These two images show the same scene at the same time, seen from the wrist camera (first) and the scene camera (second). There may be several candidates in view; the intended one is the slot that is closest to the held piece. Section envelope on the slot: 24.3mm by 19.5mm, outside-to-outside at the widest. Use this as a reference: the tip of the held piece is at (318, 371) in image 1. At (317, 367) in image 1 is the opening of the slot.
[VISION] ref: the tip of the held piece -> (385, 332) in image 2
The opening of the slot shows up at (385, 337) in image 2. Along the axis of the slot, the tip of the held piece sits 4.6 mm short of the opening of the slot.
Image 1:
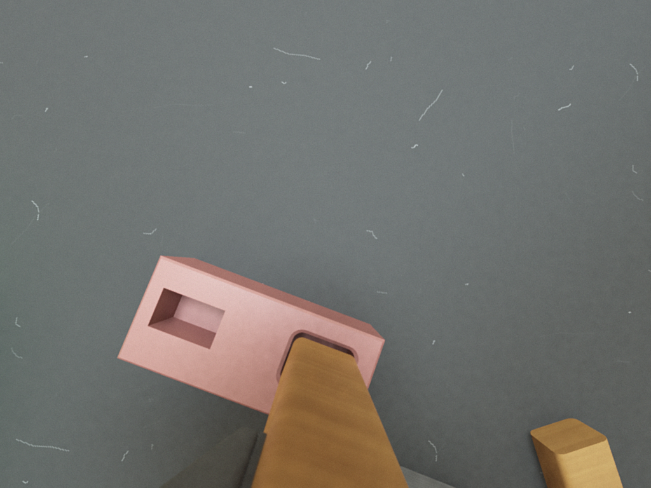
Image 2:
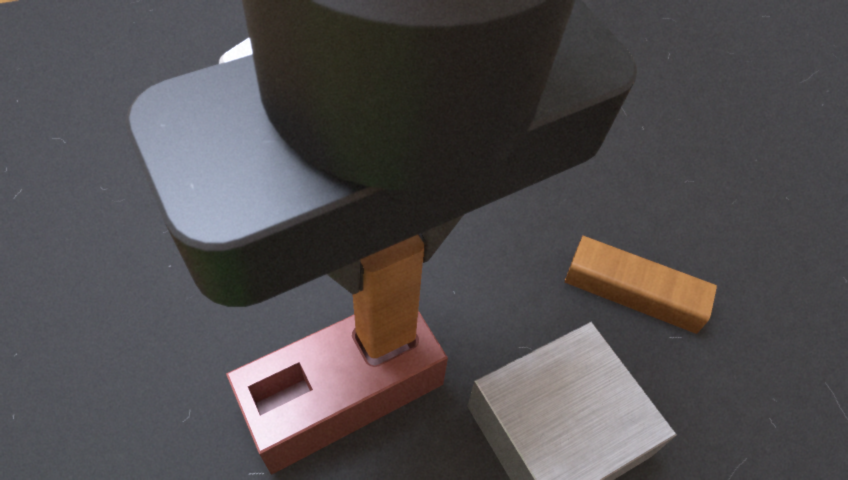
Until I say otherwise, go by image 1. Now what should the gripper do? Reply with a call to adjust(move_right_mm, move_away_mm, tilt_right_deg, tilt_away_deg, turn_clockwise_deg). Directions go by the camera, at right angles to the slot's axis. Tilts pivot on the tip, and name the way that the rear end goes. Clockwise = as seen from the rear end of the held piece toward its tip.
adjust(-0.2, -0.1, 0, 0, 0)
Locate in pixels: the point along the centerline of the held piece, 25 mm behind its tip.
(319, 404)
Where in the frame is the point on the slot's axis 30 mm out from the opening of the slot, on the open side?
(318, 404)
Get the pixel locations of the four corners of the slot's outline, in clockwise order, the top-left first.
(296, 330), (357, 353), (339, 405), (276, 381)
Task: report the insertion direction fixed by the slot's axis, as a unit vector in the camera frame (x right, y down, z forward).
[-0.03, 0.08, 1.00]
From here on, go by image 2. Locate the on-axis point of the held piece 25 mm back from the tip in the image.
(385, 305)
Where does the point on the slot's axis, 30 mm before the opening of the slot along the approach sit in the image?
(385, 305)
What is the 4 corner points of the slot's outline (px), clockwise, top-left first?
(352, 331), (398, 309), (419, 343), (371, 366)
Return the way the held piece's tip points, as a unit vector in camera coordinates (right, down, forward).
[-0.05, 0.56, 0.82]
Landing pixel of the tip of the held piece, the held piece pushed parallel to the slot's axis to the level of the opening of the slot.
(385, 337)
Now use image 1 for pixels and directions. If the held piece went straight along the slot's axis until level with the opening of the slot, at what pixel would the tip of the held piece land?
(318, 367)
